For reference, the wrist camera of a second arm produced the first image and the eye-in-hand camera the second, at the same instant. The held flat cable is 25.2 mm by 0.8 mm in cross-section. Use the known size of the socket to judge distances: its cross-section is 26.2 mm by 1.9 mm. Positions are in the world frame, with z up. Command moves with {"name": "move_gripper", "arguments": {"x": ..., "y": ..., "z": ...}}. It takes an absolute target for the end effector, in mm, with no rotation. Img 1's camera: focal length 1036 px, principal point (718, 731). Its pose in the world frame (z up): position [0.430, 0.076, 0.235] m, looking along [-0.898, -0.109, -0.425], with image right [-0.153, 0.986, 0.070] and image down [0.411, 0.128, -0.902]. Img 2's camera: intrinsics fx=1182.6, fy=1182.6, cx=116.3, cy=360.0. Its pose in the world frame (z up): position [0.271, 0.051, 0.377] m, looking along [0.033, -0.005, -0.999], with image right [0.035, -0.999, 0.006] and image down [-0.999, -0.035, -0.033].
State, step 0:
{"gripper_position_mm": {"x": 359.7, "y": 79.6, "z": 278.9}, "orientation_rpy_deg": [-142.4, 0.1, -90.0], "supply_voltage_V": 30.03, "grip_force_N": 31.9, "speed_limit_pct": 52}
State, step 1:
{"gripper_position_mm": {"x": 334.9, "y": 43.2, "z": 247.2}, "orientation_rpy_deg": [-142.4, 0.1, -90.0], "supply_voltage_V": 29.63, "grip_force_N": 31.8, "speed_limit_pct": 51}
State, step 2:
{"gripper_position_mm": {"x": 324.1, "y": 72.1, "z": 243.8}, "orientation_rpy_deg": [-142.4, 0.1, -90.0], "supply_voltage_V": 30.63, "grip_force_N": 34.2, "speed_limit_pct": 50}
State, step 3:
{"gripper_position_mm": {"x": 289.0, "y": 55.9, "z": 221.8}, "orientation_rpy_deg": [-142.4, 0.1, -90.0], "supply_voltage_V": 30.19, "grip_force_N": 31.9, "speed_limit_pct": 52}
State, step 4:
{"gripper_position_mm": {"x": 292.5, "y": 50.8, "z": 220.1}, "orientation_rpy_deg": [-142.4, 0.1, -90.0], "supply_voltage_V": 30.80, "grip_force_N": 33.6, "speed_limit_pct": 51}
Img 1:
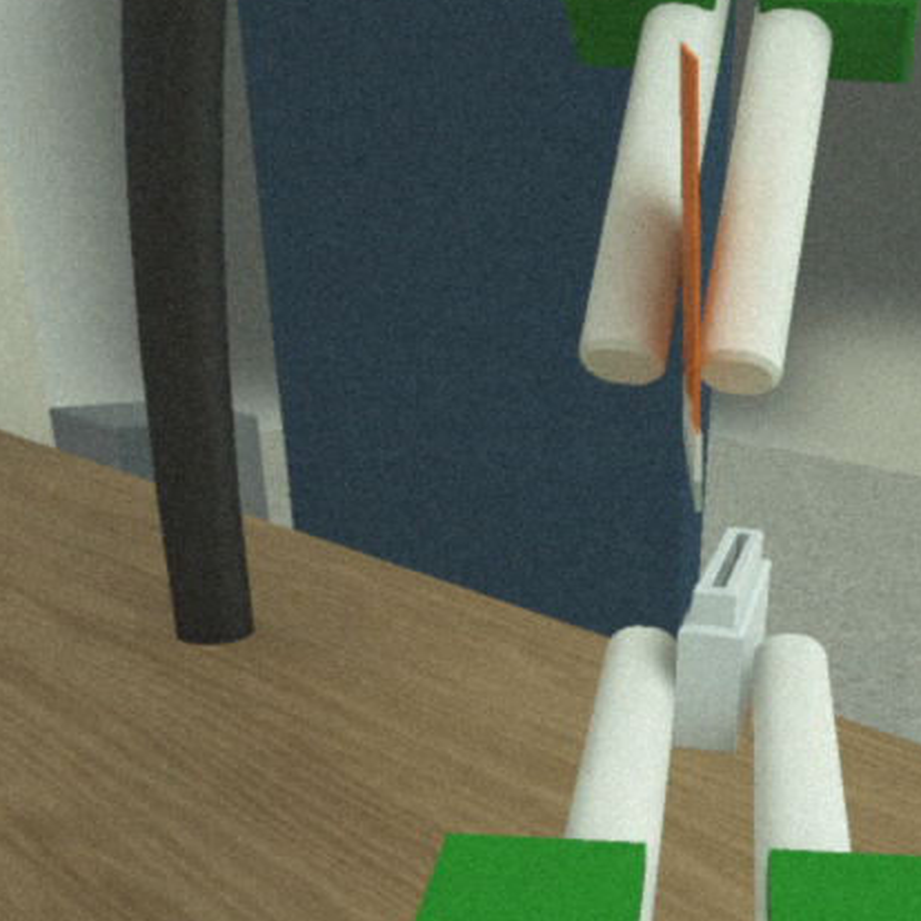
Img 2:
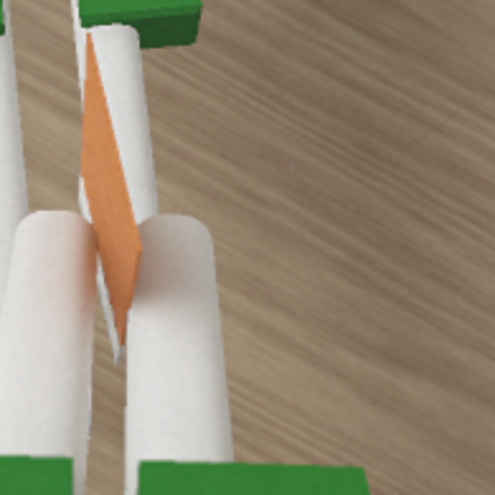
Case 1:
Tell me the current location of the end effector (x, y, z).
{"x": 292.5, "y": 50.8, "z": 220.1}
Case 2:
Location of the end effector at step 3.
{"x": 289.0, "y": 55.9, "z": 221.8}
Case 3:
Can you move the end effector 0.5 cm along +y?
{"name": "move_gripper", "arguments": {"x": 292.5, "y": 55.8, "z": 220.1}}
